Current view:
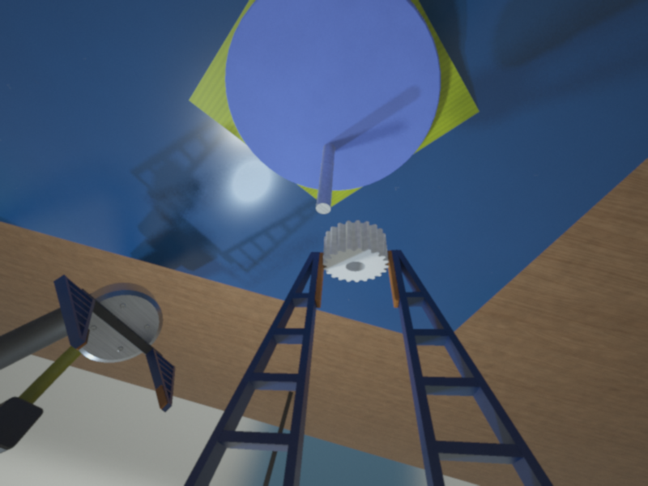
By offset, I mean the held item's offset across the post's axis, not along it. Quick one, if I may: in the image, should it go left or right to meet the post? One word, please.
left
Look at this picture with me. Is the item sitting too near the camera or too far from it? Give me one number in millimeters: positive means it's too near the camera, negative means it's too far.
+2.5 mm
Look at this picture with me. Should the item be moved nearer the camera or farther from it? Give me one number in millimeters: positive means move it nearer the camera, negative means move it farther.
-2.5 mm
